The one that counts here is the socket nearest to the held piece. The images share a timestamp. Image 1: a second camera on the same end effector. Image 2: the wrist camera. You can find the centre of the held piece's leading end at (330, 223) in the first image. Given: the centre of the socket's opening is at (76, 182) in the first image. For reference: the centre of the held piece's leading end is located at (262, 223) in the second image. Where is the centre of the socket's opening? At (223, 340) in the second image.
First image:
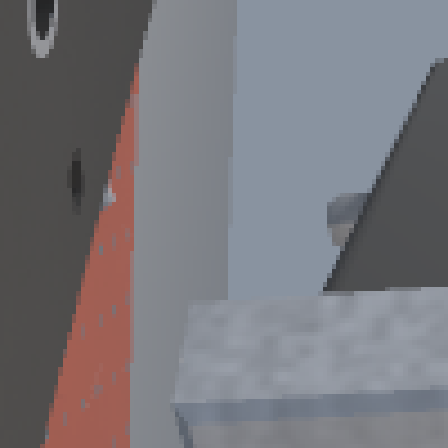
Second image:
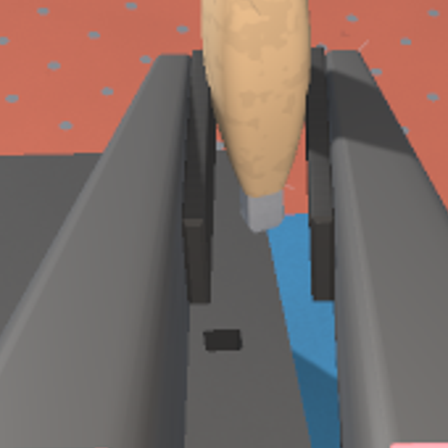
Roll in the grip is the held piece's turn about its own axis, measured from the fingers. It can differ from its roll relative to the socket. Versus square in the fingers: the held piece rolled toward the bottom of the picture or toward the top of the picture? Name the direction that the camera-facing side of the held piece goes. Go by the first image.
Down
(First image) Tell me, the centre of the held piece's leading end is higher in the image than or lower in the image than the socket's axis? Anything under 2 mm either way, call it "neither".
Lower
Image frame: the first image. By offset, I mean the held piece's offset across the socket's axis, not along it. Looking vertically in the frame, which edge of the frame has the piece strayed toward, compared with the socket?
The bottom edge
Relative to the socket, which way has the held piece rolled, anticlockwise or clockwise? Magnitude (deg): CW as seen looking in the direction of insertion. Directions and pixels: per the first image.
Anticlockwise, 13 degrees
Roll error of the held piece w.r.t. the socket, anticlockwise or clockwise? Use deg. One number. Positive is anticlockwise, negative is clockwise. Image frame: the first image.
13
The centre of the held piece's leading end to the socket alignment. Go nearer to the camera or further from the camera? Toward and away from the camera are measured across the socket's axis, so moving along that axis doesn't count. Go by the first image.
Nearer
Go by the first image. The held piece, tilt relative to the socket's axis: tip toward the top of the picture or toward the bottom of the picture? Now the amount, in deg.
Down, 7 degrees
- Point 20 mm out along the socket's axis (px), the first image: (313, 193)
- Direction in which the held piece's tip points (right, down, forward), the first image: [-1.00, 0.07, 0.04]
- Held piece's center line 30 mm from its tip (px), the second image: (255, 18)
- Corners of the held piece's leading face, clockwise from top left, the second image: (247, 221), (271, 214), (278, 226), (253, 233)
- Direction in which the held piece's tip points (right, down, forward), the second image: [0.02, 0.79, 0.62]
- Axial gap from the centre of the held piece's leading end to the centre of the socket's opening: 21 mm
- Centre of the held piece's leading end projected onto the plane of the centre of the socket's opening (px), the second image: (248, 340)
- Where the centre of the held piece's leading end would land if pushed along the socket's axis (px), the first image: (80, 211)
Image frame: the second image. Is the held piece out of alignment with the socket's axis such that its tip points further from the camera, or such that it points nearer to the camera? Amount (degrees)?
Nearer, 2 degrees
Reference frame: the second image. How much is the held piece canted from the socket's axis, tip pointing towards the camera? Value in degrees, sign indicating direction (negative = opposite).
2
